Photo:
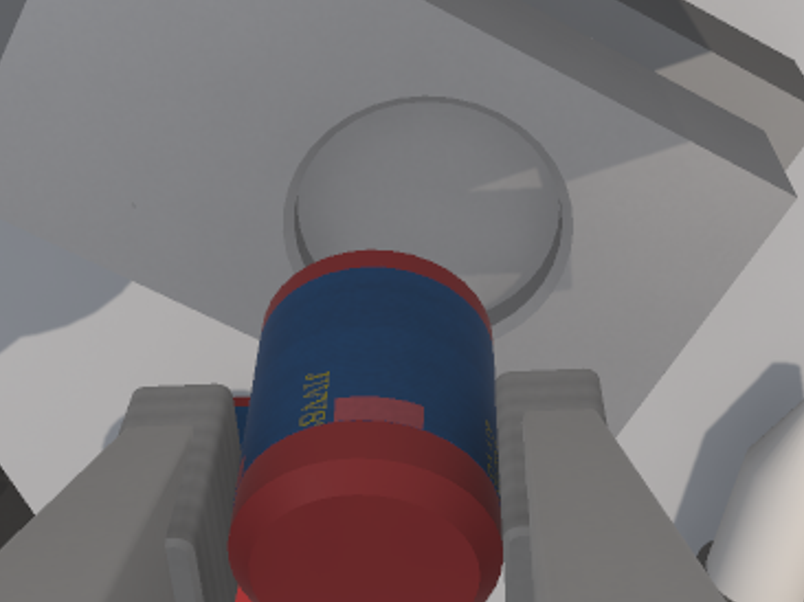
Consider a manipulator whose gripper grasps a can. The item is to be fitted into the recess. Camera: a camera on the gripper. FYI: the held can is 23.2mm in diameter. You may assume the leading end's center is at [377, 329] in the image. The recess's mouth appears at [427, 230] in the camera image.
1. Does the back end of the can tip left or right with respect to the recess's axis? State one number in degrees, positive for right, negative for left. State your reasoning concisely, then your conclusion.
Leading end at [377, 329]
30 mm back along its center line: [365, 559]
If it were straight, that would be at [360, 521]
The difference has a component of 6.2 px right
At about 12.02 px/mm, that's 6.2 / 12.02 = 0.5 mm
Its back end leans asin(0.5 / 30) = 1° that way, so its leading end points left
=> 1
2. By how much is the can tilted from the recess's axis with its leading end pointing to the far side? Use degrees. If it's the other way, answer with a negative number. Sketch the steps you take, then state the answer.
If it were straight, the can would be seen about 32° from end-on
It's seen about 40° from end-on
Its back end leans 40 - 32 = 8° to the far side, so its leading end points to the near side
=> -8
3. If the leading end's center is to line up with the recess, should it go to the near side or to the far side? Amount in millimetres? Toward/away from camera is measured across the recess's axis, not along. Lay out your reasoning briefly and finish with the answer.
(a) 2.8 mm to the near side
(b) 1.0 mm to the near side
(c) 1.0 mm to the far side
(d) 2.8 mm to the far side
Leading end at [377, 329], recess at [427, 230]
Gap along the axis ≈ 27.5 mm
Pushed straight in, it lands at [388, 207]
Its miss has a component of 21.0 px to the near side
Scale that way ≈ 7.44 px/mm
Offset = 21.0 / 7.44 = 2.8 mm
=> d
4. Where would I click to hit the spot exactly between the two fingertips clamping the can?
[369, 450]
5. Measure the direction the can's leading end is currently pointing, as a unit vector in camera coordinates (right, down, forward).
[0.03, -0.57, 0.82]
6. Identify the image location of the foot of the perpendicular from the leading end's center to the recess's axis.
[423, 355]
